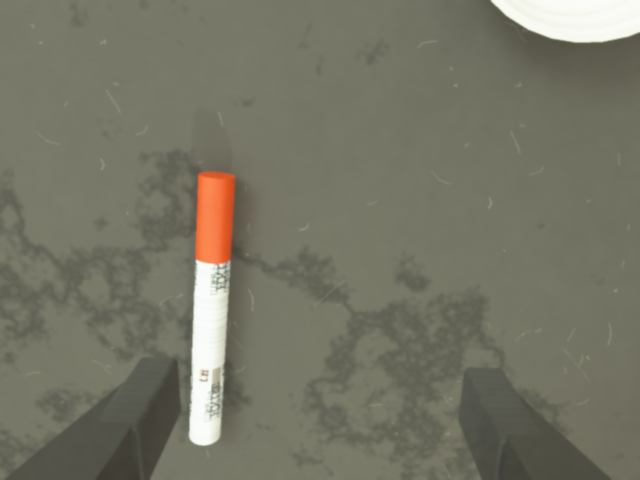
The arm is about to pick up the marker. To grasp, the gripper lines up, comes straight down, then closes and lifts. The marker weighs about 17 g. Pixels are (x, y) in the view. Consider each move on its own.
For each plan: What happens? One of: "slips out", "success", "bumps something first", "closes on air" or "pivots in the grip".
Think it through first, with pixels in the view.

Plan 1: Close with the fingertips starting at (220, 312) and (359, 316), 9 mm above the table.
Way in: a finger hits the marker at (206, 332).
Answer: bumps something first

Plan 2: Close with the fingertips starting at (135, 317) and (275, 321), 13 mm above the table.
Way in: clear.
The fingers overlap it by 3 mm from their tips.
They meet a corner or a slope.
That's too steep for friction to hold.
Answer: slips out

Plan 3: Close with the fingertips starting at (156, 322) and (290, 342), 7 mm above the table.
Way in: clear.
The fingers overlap it by 9 mm from their tips.
Width at the pads: 16 mm
Once gripped, the pads press on it head-on.
Weight: about 17 g
Center of mass: (210, 314), 9 mm horizontally from the middle of where it's gripped
The pads can hold that.
Answer: success

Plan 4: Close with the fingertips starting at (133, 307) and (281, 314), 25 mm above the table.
Way in: clear.
Between the pads: nothing. They close 8 mm short of it.
Answer: closes on air

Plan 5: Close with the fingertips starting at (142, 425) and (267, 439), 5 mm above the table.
Way in: clear.
The fingers overlap it by 12 mm from their tips.
Width at the pads: 15 mm
Once gripped, the pads press on it head-on.
Weight: about 17 g
Center of mass: (210, 314), 69 mm horizontally from the middle of where it's gripped
The pads can hold that.
Answer: success

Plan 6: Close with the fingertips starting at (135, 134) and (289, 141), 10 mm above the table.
Way in: clear.
Between the pads: nothing. They close 10 mm to the side of it.
Answer: closes on air
